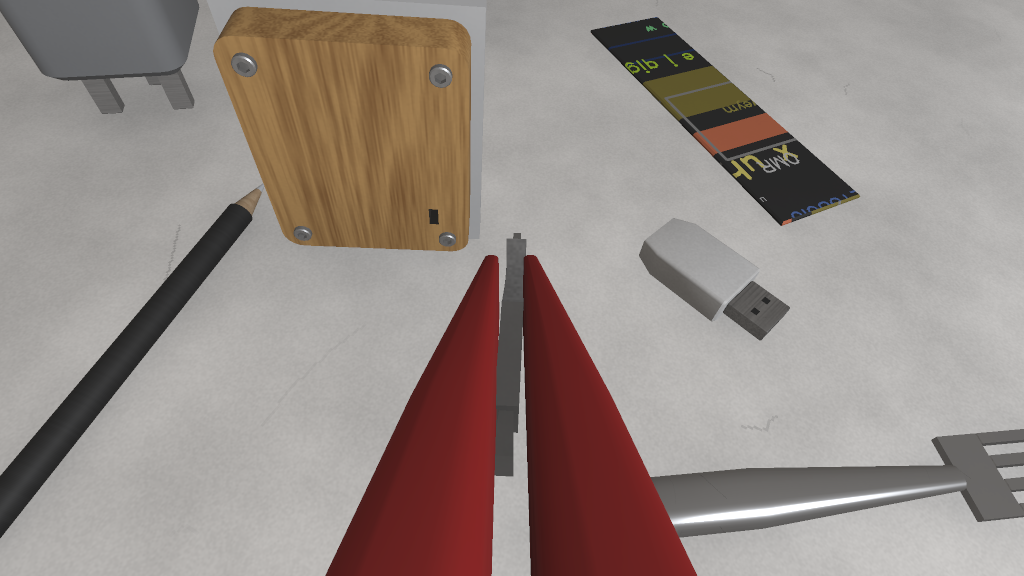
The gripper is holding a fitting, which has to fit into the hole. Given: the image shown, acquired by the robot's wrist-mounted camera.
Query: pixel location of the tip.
(517, 239)

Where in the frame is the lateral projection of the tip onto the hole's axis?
(431, 233)

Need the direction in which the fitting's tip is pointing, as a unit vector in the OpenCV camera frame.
[0.05, -0.80, 0.60]

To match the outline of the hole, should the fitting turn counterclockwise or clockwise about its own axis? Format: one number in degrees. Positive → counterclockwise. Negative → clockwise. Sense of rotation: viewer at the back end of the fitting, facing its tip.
-4

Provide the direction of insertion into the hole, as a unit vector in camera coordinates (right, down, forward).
[0.00, -0.80, 0.60]

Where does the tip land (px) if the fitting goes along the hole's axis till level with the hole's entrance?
(517, 222)

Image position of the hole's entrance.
(433, 216)

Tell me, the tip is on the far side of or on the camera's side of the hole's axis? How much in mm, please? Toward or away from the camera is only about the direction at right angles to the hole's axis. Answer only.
0 mm

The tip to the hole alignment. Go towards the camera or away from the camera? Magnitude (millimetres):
0 mm

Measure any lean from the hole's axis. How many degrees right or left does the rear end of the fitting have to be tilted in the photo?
3° right.

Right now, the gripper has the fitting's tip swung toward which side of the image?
Right

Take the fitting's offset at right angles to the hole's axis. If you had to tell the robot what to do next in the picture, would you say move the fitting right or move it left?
I'd say move it left.

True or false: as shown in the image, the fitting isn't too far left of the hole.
True

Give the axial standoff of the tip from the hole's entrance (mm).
6 mm
